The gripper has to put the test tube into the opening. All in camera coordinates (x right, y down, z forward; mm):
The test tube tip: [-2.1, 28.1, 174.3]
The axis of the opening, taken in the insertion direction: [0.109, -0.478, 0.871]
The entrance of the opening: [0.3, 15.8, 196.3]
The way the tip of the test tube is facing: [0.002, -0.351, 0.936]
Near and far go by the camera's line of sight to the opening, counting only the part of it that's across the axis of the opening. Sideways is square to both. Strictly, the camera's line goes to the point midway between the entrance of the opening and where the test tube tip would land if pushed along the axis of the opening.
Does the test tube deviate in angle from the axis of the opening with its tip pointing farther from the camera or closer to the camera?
farther
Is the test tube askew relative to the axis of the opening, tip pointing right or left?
left
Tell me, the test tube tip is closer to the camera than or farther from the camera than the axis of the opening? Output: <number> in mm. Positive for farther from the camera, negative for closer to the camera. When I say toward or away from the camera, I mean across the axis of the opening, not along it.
0.1
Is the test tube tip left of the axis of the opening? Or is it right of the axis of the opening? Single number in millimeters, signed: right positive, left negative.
0.4
